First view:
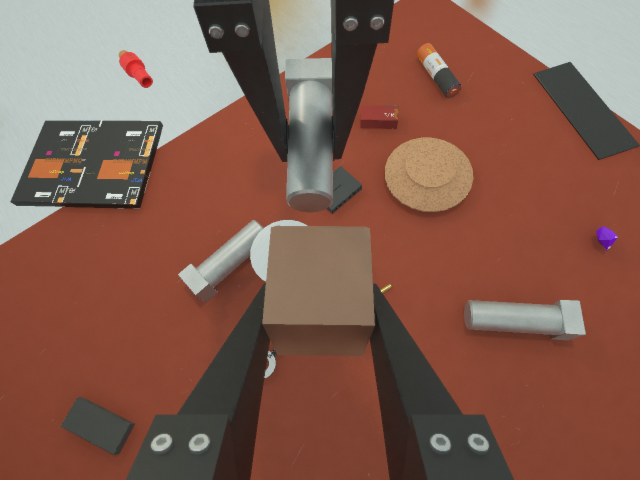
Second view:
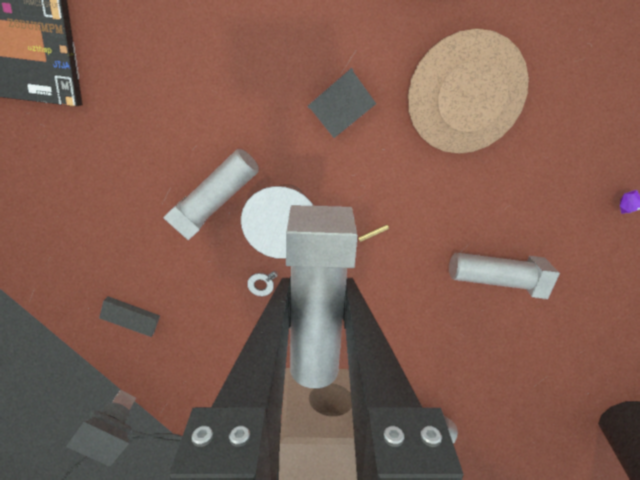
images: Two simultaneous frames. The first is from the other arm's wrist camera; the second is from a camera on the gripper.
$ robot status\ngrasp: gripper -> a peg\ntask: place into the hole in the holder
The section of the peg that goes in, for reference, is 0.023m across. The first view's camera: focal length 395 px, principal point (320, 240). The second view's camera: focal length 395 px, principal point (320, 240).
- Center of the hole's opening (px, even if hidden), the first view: (329, 252)
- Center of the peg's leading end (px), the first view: (309, 203)
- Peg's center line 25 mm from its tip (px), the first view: (310, 159)
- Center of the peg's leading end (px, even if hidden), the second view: (314, 371)
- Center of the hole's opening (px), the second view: (331, 399)
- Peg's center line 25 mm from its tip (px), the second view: (316, 330)
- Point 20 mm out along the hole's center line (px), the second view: (333, 367)
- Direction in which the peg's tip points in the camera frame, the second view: [-0.04, 0.88, 0.46]
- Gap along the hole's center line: 23.2 mm
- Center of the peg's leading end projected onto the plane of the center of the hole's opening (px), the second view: (311, 408)
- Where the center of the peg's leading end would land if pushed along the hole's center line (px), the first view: (308, 245)

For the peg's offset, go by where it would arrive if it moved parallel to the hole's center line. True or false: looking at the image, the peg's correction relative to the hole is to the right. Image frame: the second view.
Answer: True

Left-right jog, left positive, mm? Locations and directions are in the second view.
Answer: -9.4 mm

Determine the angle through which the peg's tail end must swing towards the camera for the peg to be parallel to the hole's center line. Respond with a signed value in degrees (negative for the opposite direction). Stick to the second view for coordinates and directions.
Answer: -6.4

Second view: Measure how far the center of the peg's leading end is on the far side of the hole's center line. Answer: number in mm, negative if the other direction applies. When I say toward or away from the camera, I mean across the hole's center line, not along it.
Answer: -7.5

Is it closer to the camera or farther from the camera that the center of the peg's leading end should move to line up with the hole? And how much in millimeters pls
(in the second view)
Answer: 7.5 mm farther

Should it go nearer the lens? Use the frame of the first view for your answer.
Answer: No

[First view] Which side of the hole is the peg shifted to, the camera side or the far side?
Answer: The camera side, 6.4 mm.

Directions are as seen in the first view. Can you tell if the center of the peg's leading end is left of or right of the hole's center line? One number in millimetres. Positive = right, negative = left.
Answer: -10.2

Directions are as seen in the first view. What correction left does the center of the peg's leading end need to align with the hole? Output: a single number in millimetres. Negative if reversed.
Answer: -10.2
